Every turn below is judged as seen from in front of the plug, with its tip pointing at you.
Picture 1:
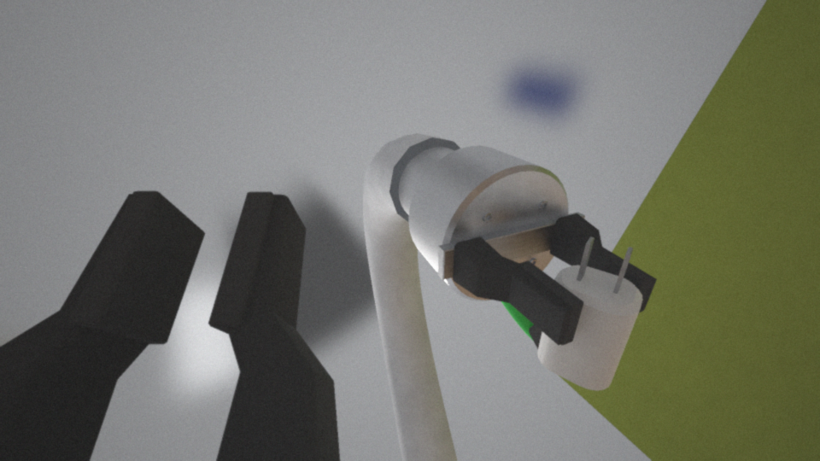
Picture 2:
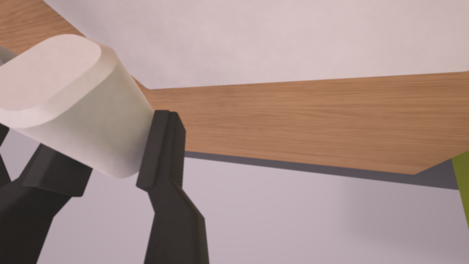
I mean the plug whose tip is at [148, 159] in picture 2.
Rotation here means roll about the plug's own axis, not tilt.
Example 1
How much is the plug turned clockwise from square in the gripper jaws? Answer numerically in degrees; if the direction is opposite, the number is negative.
-29
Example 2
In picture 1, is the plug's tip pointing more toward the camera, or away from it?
Toward
